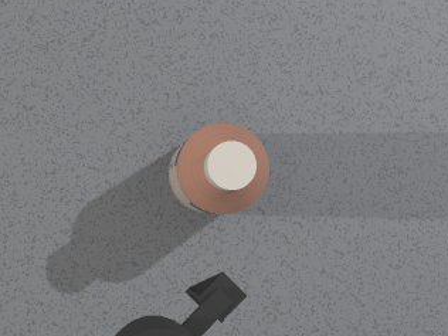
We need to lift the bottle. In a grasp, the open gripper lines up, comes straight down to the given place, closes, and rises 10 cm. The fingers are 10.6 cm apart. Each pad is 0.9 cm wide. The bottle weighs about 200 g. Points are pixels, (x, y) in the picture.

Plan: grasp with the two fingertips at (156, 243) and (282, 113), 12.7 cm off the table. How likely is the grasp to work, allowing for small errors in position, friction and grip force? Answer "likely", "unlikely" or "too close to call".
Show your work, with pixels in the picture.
Way in: clear.
The fingers overlap it by 1.8 cm from their tips.
Width at the pads: 2.8 cm
Once gripped, the pads press on it head-on.
Weight: about 200 g
Center of mass: (217, 170), 0.2 cm horizontally from the middle of where it's gripped
The pads can hold that.
Answer: likely
